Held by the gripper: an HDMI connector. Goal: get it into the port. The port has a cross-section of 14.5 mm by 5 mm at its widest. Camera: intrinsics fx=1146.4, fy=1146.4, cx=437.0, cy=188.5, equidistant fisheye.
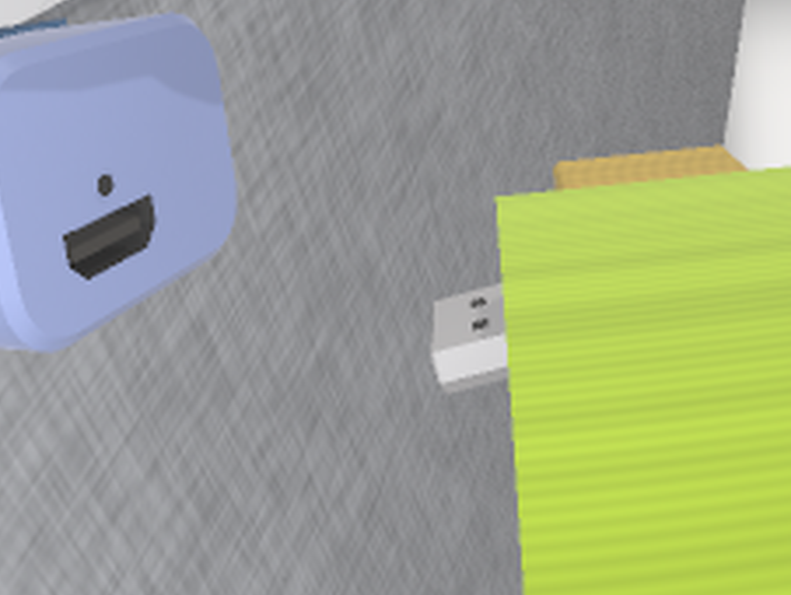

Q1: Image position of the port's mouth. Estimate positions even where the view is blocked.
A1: [113, 238]
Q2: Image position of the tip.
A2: [437, 350]
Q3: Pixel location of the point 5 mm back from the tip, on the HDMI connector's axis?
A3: [494, 335]
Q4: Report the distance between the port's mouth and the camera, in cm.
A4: 11.2 cm
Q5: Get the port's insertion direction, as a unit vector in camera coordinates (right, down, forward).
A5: [-0.93, 0.02, 0.37]
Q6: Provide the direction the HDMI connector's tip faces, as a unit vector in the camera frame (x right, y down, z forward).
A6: [-0.96, 0.26, 0.06]
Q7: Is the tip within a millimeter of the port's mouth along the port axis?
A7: No
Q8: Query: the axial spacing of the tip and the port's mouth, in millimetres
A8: 32.5 mm
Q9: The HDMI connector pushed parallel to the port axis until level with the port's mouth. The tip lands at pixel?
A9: [130, 337]
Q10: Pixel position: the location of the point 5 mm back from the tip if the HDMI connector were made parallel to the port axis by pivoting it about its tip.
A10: [493, 351]
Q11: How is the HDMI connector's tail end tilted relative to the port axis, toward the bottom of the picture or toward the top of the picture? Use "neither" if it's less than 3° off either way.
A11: Up
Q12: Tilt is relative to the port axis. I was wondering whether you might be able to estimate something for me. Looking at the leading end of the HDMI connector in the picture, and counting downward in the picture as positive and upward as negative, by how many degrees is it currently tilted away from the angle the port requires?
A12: +15°
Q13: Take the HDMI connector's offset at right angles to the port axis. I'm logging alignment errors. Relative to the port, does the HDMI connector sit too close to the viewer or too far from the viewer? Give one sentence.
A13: It sits too far from the viewer.
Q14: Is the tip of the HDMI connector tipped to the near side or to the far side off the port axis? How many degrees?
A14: Near side, 17°
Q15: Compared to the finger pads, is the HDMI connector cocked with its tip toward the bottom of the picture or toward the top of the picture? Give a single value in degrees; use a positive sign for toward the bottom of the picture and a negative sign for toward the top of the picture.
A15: +9
